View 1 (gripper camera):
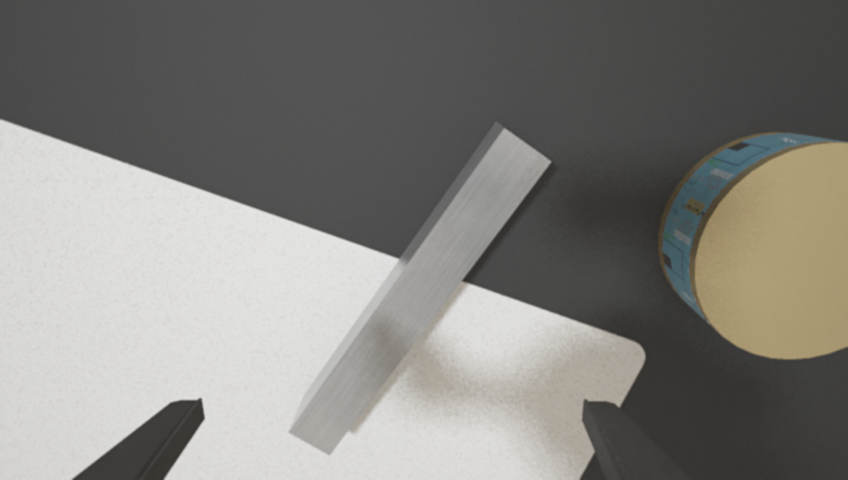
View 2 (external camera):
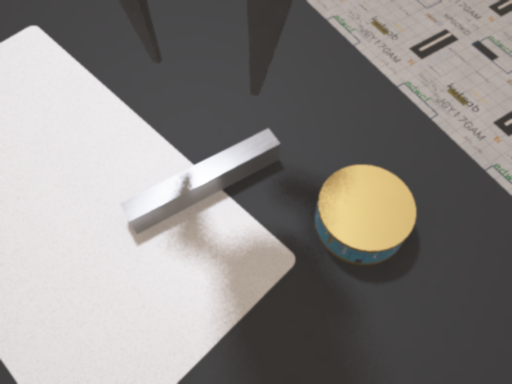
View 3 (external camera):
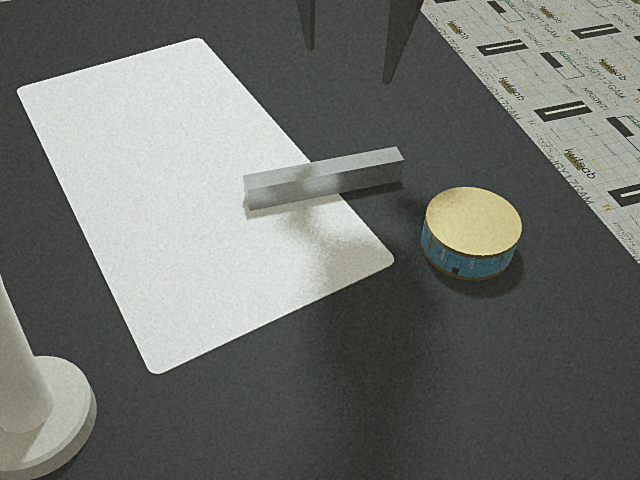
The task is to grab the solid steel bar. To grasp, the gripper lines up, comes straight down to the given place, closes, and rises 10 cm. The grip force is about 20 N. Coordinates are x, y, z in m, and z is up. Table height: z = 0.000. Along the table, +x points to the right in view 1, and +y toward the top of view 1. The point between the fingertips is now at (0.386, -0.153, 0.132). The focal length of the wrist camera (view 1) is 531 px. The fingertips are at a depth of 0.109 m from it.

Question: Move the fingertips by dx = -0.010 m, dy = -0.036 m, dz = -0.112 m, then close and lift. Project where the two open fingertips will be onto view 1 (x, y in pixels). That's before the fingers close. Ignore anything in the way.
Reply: (302, 321) and (483, 321)

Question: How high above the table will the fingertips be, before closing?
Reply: 0.019 m

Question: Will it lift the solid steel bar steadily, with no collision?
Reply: No.
